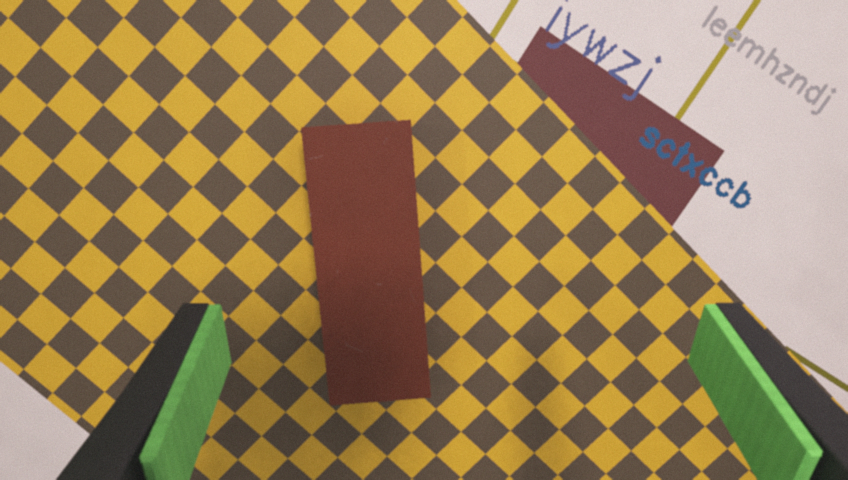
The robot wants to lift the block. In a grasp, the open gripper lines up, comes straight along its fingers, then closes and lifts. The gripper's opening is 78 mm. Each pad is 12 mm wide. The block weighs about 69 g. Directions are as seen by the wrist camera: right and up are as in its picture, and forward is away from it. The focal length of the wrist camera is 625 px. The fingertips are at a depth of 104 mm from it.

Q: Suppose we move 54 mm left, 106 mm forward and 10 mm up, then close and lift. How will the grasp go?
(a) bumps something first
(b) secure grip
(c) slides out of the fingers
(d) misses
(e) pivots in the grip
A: a

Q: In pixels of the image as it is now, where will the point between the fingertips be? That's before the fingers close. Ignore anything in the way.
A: (281, 256)

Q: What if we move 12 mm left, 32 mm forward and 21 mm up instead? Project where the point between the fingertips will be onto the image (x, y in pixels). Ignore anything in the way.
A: (401, 212)

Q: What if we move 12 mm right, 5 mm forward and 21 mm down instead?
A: (530, 447)
